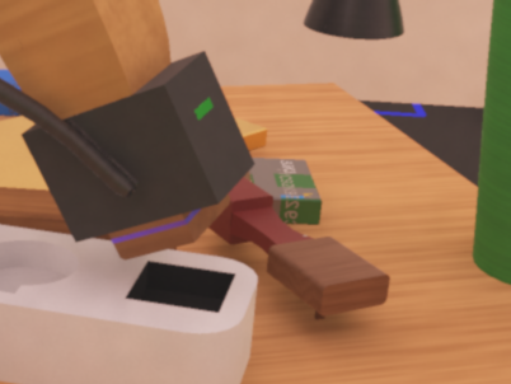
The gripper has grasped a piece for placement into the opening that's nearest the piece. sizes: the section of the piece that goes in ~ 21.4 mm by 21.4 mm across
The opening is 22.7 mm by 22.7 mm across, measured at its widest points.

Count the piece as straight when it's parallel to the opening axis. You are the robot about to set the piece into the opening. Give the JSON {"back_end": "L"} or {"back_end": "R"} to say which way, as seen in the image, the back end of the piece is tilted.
{"back_end": "L"}

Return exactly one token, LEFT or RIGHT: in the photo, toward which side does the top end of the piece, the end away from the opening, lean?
LEFT

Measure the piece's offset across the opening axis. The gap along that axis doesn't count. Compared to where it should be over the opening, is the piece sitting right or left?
left

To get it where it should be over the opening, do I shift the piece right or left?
right

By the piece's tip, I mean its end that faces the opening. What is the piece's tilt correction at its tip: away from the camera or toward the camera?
The tip needs 5° away from the camera.

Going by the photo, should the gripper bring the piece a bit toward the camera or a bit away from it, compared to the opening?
A bit toward the camera, 2 mm.
